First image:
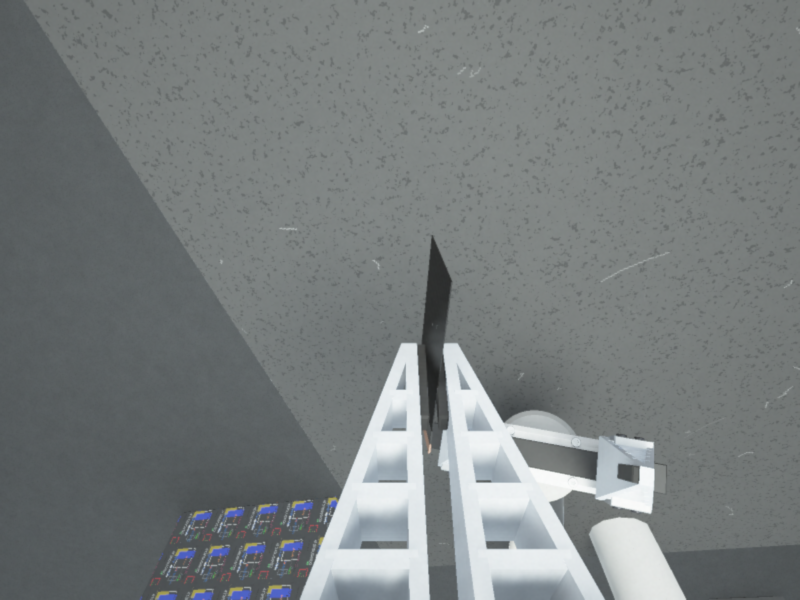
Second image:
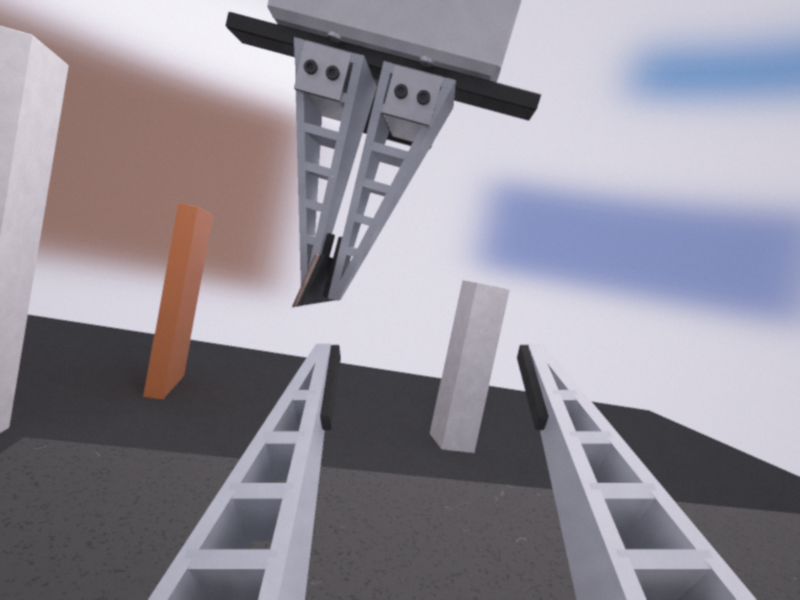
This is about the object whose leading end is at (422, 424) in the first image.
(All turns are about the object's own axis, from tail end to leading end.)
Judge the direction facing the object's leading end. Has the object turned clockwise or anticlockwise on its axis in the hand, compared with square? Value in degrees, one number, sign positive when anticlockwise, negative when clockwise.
-9

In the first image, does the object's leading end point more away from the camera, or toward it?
Away

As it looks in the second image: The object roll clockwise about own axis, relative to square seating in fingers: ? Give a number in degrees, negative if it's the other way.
9

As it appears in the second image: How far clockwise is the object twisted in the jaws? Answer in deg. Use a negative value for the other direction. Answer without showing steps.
9
